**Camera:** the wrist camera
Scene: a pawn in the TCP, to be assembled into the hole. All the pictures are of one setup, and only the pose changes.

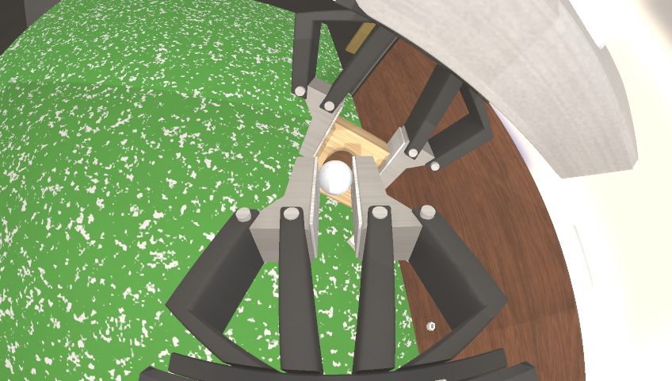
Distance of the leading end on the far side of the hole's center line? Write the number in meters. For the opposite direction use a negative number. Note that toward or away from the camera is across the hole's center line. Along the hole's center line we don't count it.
-0.0001
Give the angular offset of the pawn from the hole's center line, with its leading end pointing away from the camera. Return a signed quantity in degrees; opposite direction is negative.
16.2
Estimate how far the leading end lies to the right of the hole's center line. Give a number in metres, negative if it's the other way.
-0.0002

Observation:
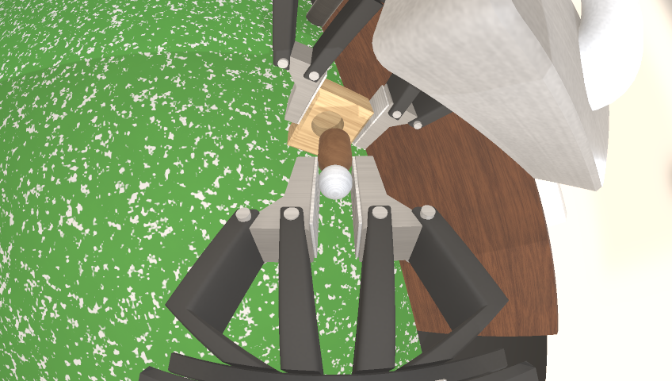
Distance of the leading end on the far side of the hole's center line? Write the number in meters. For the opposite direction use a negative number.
0.0008
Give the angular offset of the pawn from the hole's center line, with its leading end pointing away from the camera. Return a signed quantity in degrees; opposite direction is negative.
6.0
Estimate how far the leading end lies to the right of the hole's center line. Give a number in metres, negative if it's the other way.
0.0026

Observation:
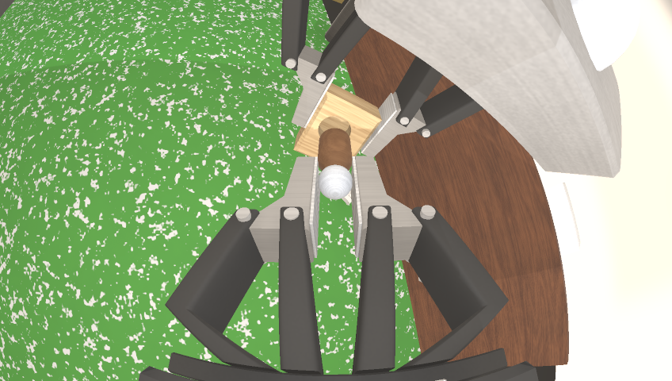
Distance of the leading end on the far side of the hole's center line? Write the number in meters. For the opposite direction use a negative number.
0.0000
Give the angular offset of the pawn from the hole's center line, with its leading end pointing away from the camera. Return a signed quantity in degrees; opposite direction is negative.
0.0
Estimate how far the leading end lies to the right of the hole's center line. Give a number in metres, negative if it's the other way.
0.0000

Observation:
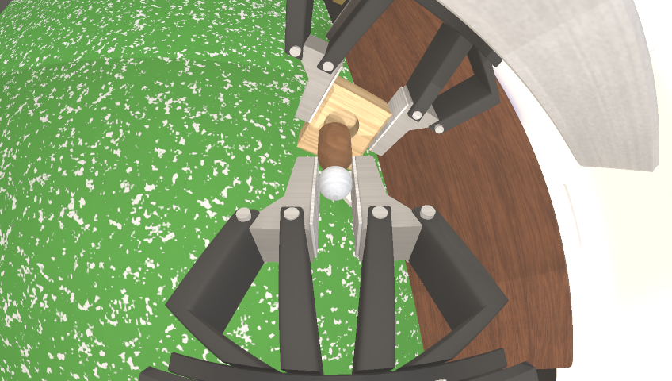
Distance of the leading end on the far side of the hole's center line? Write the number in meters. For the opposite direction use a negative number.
0.0026
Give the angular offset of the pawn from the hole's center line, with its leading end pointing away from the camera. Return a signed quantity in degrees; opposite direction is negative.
-9.3
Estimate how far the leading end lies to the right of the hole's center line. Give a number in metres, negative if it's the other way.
-0.0036
